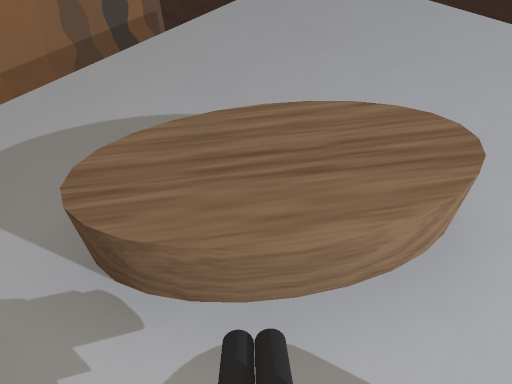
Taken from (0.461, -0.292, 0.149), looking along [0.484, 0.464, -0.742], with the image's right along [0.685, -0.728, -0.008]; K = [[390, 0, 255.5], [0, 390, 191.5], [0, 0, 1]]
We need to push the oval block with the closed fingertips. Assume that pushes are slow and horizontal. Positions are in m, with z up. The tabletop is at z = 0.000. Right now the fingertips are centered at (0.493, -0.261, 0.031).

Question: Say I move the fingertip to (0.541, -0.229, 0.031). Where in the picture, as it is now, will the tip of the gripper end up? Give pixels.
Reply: (279, 201)

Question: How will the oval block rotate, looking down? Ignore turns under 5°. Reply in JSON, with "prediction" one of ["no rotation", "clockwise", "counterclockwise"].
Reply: {"prediction": "no rotation"}

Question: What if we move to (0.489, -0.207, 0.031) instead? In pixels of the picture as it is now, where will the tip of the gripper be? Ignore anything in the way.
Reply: (138, 249)

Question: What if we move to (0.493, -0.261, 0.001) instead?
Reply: (255, 378)

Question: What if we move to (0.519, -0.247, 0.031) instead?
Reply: (276, 263)

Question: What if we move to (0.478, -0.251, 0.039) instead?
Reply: (191, 350)
